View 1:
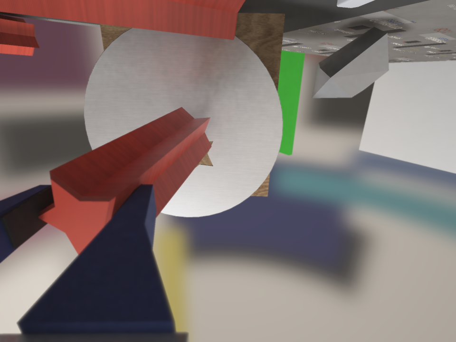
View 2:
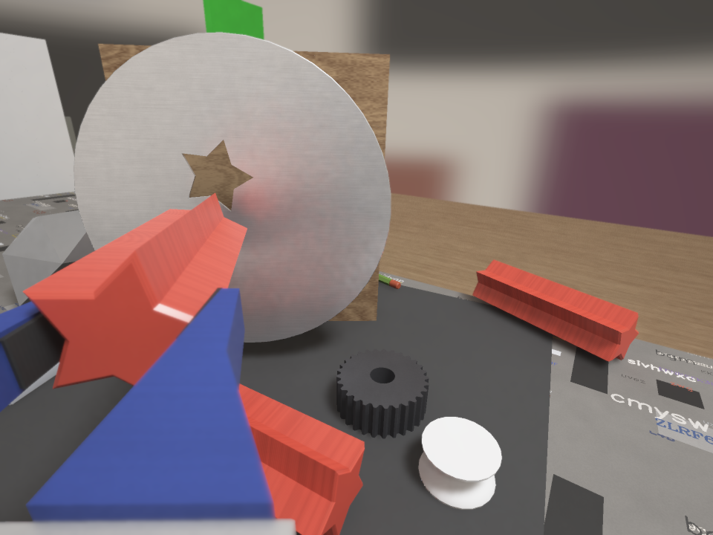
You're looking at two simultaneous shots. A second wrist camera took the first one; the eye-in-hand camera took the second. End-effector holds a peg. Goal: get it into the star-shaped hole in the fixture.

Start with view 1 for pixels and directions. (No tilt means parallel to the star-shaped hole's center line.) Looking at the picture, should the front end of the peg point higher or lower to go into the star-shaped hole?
lower

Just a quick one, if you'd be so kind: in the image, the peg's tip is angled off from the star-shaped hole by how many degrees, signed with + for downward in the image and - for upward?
-4.2°

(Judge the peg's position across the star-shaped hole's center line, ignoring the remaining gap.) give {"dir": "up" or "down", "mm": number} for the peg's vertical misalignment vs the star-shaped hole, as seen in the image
{"dir": "up", "mm": 25}

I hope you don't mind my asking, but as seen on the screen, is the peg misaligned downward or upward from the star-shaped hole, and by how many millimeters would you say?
Upward, 25 mm

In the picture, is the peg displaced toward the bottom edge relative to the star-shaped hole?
No

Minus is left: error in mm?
2 mm

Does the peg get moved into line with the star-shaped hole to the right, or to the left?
left

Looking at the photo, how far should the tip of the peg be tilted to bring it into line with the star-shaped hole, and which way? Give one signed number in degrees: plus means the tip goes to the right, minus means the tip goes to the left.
-9.5°

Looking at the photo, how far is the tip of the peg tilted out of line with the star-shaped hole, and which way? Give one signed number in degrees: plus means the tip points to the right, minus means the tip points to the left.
9.5°

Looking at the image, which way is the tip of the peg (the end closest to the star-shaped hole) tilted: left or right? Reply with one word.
right
